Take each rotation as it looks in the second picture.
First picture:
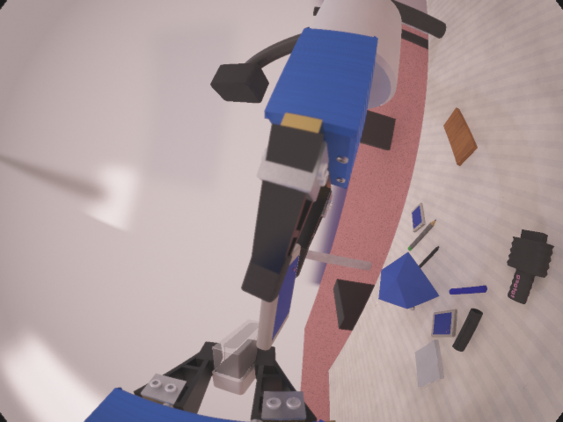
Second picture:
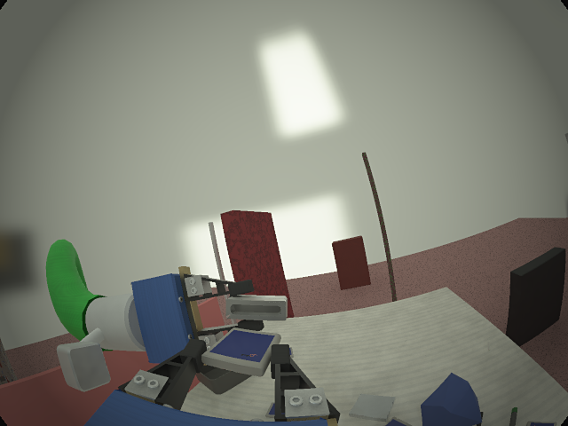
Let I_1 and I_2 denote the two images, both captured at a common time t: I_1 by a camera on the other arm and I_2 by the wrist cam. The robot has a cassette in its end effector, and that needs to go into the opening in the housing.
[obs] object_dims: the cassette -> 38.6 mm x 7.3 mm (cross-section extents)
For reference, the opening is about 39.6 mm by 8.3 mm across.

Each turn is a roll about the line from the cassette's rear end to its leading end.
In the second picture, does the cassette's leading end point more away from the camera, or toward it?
away

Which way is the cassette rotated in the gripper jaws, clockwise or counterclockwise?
clockwise
